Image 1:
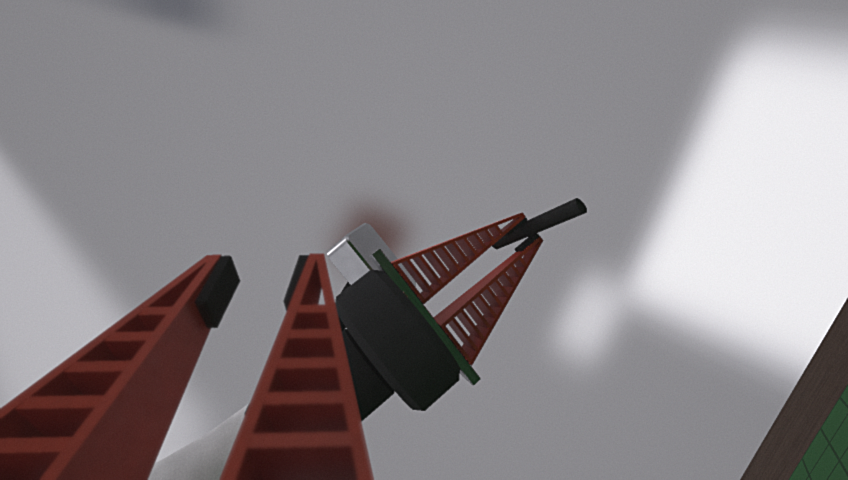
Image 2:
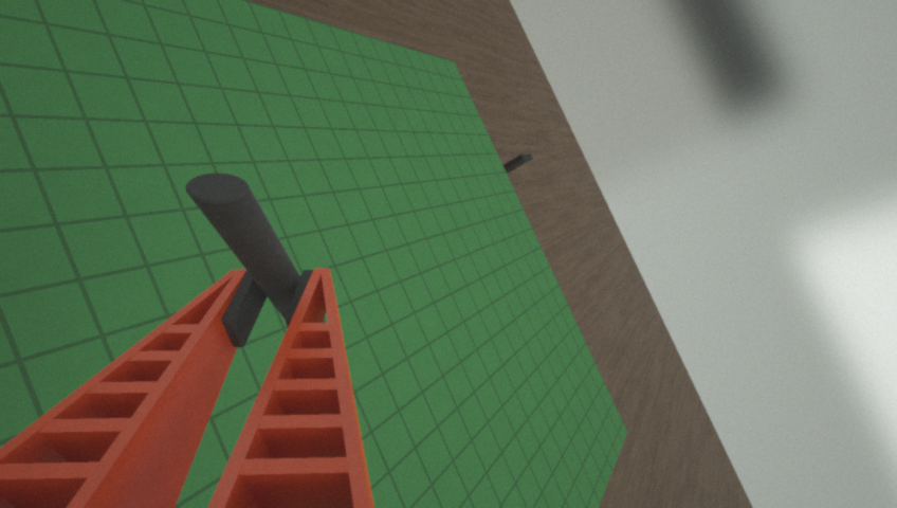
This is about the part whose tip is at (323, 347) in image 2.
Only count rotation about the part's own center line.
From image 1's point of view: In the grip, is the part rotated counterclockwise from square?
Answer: yes

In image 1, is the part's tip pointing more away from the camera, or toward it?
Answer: toward
